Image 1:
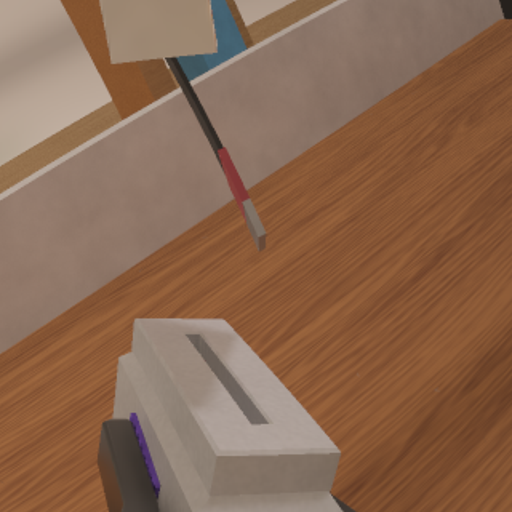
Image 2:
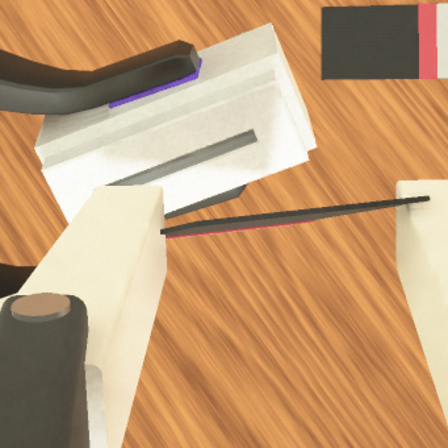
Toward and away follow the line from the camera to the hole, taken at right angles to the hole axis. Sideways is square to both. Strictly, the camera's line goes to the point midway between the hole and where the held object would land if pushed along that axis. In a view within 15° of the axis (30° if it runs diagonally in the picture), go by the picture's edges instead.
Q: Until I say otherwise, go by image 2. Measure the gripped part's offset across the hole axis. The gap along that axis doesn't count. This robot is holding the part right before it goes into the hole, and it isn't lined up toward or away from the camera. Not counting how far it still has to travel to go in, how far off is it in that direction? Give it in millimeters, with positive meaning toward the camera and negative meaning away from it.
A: -2.7 mm
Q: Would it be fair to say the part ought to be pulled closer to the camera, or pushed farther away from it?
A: pulled
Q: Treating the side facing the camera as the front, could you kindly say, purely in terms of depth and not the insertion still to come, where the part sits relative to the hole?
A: Behind it
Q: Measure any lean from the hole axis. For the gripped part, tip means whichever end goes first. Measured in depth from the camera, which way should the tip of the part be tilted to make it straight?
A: Toward the camera
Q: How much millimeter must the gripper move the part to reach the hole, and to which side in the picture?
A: 4.4 mm to the left
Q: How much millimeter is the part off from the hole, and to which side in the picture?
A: 4.4 mm to the right
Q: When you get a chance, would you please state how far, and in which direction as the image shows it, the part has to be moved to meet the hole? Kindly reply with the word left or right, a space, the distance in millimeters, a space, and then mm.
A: left 4.4 mm
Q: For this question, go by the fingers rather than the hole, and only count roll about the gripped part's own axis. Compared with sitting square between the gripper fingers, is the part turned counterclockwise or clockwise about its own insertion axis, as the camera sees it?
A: Counterclockwise
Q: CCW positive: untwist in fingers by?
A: -6°
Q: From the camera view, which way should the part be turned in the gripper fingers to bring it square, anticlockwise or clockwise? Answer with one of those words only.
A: clockwise
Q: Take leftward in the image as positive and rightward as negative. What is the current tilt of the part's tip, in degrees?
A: 15°
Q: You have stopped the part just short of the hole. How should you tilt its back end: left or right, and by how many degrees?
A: Left, 15°
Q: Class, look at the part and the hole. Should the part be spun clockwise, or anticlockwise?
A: anticlockwise
